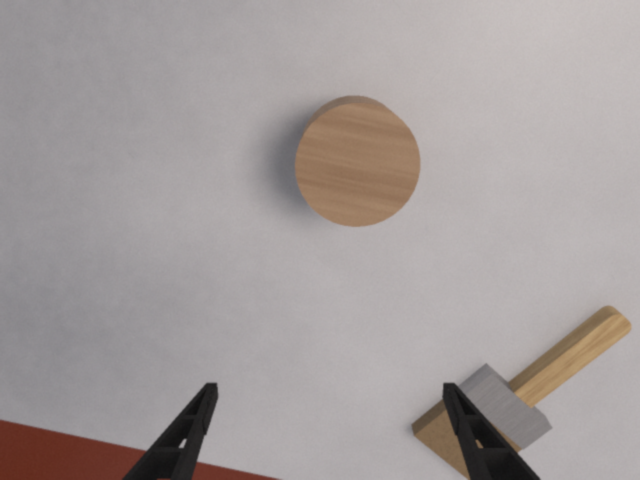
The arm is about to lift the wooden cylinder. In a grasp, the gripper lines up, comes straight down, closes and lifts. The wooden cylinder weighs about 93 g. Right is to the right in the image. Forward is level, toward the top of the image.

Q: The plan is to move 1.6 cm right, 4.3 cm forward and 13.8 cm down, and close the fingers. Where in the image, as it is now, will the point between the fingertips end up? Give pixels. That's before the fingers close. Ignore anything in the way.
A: (358, 176)

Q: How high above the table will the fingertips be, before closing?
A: 1.8 cm

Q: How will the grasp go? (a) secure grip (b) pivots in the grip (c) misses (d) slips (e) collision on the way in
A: a
